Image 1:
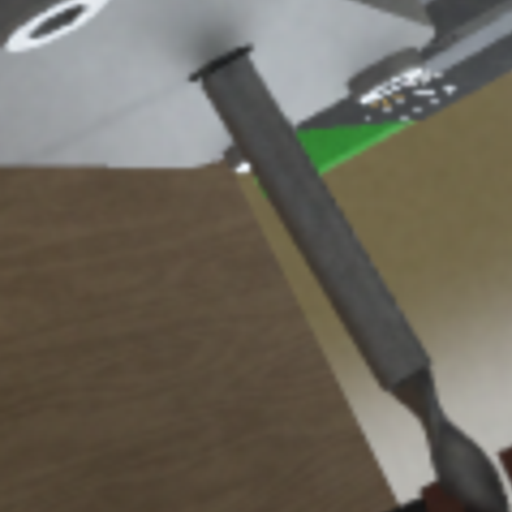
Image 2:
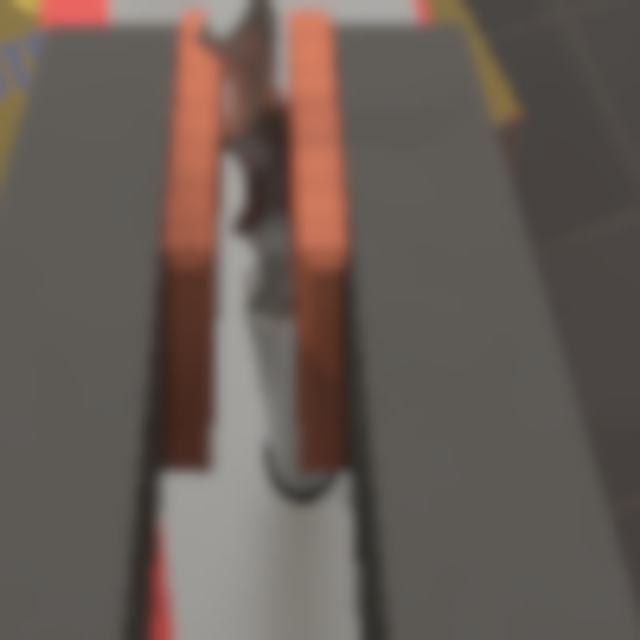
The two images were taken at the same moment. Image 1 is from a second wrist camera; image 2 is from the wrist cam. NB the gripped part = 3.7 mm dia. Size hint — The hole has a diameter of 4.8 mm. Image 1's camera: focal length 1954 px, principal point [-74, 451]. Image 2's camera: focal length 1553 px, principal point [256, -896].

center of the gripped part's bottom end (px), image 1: [222, 67]
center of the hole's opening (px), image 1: [220, 63]
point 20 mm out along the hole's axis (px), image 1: [355, 332]
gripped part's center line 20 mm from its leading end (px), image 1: [376, 325]
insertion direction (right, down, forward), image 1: [-0.43, -0.90, 0.08]
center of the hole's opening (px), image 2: [302, 455]
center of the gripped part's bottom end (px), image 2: [302, 454]
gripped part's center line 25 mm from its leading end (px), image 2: [275, 281]
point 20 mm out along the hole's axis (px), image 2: [308, 313]
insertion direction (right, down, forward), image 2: [0.00, 0.85, 0.53]
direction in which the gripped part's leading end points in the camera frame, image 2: [0.07, 0.84, 0.54]
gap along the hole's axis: 0.3 mm
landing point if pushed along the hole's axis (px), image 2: [302, 456]
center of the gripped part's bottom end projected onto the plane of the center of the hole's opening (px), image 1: [220, 63]

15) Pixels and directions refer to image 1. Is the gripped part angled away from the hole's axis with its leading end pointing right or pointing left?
left

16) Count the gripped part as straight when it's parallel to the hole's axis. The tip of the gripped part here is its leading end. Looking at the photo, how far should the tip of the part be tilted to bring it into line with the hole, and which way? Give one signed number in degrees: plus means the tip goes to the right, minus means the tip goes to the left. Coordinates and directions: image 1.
4°

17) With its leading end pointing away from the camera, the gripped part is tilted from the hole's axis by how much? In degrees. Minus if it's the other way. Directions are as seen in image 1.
1

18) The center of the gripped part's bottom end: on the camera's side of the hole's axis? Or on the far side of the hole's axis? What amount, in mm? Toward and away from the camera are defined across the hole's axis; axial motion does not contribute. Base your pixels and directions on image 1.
0.1 mm to the camera's side

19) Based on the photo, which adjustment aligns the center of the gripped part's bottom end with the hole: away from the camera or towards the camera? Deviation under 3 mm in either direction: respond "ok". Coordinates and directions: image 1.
ok
